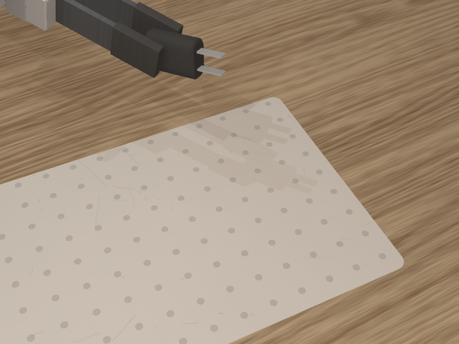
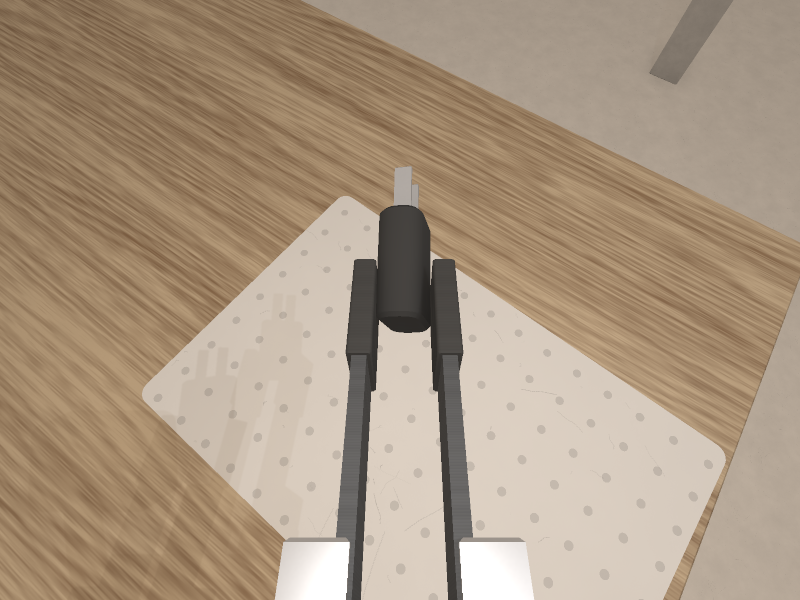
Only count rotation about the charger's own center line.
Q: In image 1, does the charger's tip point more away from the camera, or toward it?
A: Toward
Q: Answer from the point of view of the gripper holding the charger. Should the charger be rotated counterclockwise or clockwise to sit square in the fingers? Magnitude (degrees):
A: Clockwise, 13°
